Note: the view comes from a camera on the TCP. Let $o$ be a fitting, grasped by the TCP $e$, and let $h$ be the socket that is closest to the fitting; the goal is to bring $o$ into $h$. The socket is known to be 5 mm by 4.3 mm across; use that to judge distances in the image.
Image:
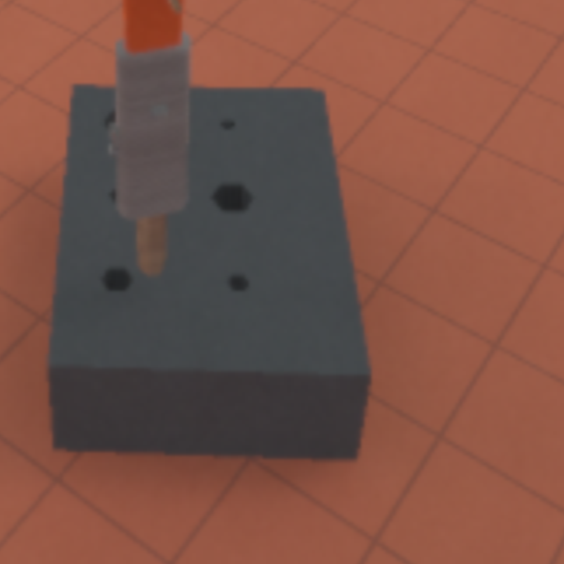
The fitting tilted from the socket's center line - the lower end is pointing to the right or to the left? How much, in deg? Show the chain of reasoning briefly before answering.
Lower end at [151, 268]
30 mm back along its center line: [152, 119]
If it were straight, that would be at [152, 119]
The difference has a component of 0.0 px to the left
At about 7.45 px/mm, that's 0.0 / 7.45 = 0.0 mm
Its tail end leans asin(0.0 / 30) = 0° that way
Answer: 0°

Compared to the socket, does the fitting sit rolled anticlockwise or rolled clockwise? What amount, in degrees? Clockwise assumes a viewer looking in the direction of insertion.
Can't tell exactly from this view: probably between 13° clockwise and 23° anticlockwise. I'd look again from closer, or from another side.

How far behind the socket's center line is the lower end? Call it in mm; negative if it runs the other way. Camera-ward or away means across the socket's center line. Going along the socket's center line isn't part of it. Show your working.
Lower end at [151, 268], socket at [117, 279]
Gap along the axis ≈ 3.4 mm
Pushed straight in, it lands at [151, 284]
Its miss has a component of 4.2 px toward the viewer
Scale that way ≈ 5.36 px/mm
Offset = 4.2 / 5.36 = 0.8 mm
Answer: -0.8
